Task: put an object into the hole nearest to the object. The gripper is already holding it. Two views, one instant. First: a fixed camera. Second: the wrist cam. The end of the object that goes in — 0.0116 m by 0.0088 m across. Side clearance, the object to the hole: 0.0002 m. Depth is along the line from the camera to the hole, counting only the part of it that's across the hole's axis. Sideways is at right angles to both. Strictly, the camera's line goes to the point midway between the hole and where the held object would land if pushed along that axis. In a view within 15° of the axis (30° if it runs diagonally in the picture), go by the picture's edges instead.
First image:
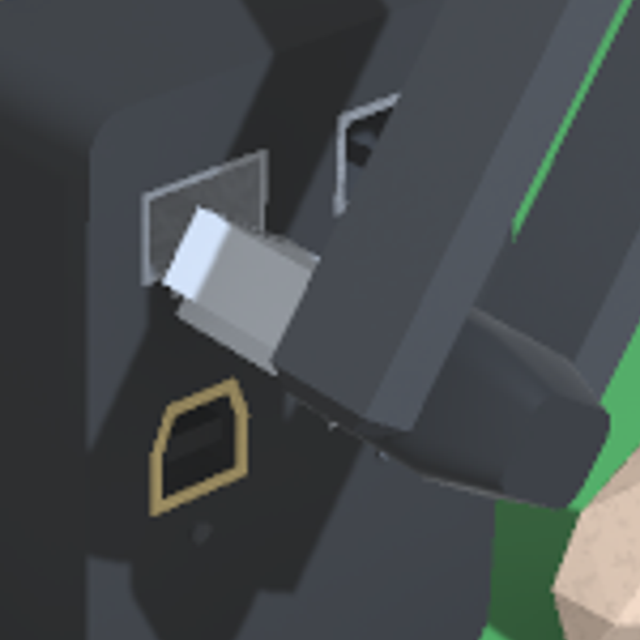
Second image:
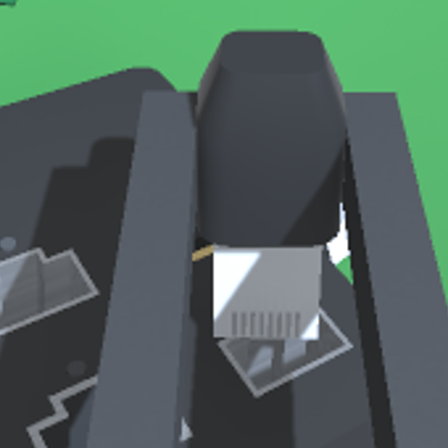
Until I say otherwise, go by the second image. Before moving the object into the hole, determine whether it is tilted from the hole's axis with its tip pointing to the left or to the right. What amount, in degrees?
right, 2.5 degrees
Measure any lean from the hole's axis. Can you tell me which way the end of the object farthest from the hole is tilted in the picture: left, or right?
Left
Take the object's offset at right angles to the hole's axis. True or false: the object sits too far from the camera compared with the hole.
True
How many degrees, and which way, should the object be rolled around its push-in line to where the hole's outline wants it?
32.0° counterclockwise.
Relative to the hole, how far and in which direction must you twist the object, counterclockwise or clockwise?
Twist it 32.0° counterclockwise.
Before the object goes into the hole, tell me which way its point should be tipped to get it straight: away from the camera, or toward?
Away
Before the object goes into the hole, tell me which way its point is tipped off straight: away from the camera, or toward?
Toward
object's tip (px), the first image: (222,258)
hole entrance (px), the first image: (204,217)
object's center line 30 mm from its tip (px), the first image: (502,421)
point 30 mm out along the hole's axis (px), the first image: (481,361)
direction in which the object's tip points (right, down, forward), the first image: [-0.60, -0.36, 0.72]
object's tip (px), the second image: (264,316)
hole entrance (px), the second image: (285,344)
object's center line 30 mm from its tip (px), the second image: (271,94)
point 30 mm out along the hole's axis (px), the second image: (306,128)
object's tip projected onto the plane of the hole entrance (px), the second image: (264,326)
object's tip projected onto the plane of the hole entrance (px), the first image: (210,252)
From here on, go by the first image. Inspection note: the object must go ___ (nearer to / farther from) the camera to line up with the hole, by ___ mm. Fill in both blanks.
Nearer to, 2.6 mm
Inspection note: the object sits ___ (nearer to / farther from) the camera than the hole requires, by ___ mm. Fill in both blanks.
Farther from, 2.6 mm
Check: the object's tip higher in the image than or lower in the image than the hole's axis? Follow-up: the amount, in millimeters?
lower, 2.3 mm
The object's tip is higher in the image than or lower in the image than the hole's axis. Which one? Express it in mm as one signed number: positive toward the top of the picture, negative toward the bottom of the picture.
-2.3
